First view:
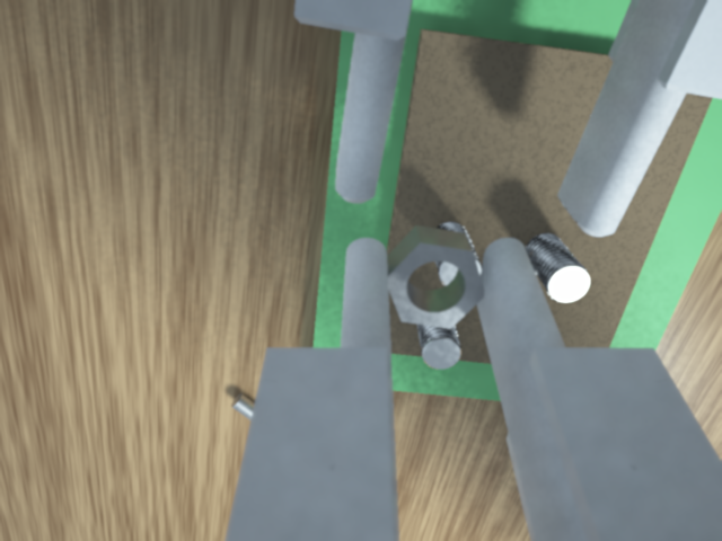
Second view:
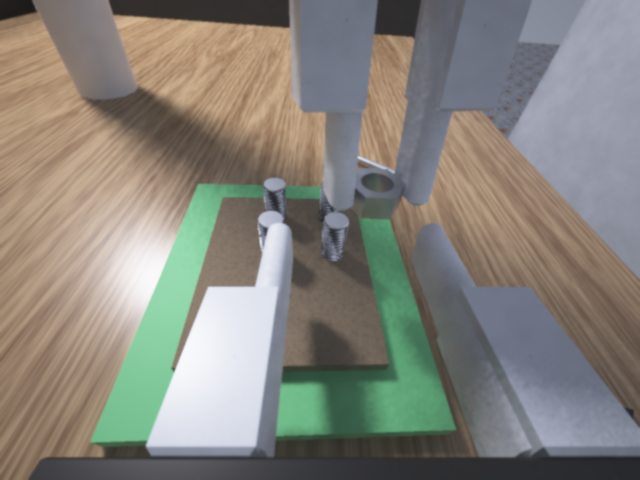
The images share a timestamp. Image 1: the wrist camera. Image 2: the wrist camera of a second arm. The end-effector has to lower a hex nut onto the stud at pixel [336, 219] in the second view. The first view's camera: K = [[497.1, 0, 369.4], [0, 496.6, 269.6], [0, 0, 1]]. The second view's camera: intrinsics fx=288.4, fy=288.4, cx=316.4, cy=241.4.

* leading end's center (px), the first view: [430, 266]
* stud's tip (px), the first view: [460, 272]
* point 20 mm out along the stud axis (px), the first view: [474, 311]
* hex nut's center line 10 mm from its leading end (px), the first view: [435, 287]
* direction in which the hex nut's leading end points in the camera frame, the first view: [0.00, -0.45, 0.89]
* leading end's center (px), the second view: [372, 203]
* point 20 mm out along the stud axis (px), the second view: [341, 183]
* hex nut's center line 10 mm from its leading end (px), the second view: [377, 182]
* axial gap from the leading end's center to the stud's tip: 16.9 mm
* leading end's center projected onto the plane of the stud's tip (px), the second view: [364, 233]
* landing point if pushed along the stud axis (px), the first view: [423, 238]
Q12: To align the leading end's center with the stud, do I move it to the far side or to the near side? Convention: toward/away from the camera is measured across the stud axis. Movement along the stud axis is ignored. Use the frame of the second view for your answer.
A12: far side
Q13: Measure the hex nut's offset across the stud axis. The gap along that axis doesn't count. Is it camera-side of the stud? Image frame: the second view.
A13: Yes.
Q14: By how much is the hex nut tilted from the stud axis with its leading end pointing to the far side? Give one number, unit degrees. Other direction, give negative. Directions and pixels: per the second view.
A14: 0
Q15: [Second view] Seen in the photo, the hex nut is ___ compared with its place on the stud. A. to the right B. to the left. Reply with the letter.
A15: A
